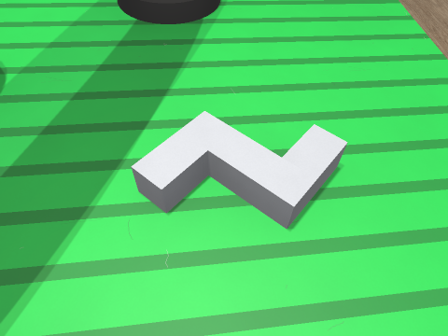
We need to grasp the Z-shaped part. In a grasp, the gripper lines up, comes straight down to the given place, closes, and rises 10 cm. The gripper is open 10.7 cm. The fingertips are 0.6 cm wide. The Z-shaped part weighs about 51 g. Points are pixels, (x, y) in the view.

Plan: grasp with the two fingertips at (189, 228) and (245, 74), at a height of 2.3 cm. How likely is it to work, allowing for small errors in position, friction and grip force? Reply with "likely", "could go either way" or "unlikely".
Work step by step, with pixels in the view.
Way in: clear.
Between the pads: nothing. They close 0.3 cm short of it.
Answer: unlikely
